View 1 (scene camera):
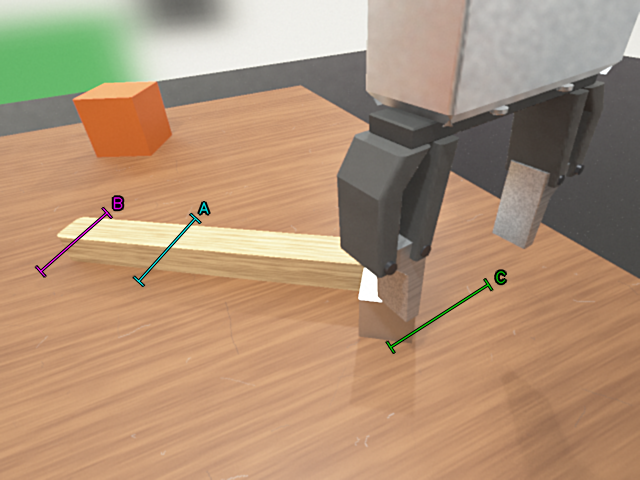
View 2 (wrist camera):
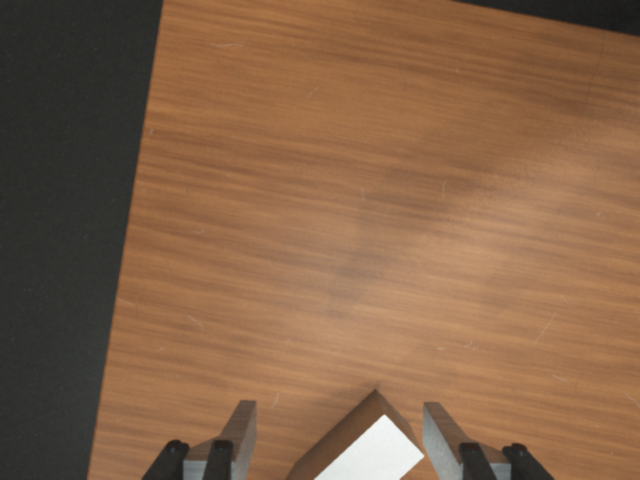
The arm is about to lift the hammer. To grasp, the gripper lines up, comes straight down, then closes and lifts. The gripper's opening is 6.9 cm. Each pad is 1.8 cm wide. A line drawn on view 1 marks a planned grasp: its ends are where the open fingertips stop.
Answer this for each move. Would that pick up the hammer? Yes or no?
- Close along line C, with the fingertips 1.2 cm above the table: No
